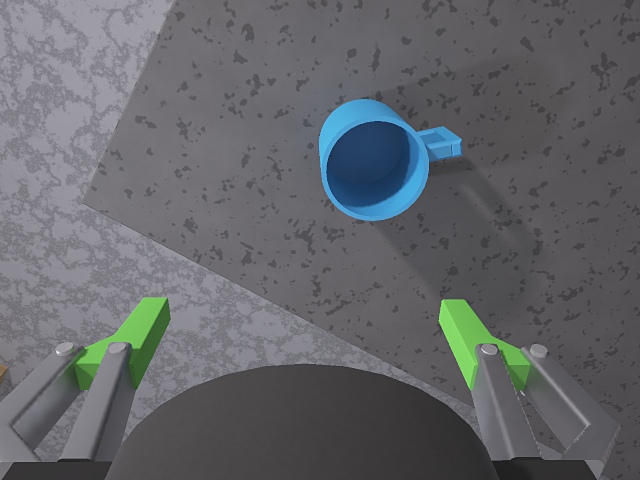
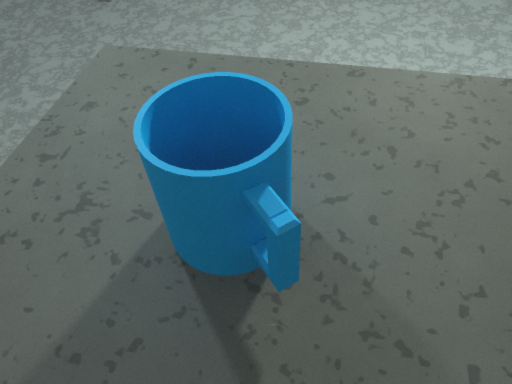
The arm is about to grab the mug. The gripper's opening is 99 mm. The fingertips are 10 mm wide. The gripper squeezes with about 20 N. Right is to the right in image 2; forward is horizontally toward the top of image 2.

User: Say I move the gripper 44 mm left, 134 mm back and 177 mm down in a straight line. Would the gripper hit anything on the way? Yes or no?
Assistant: No
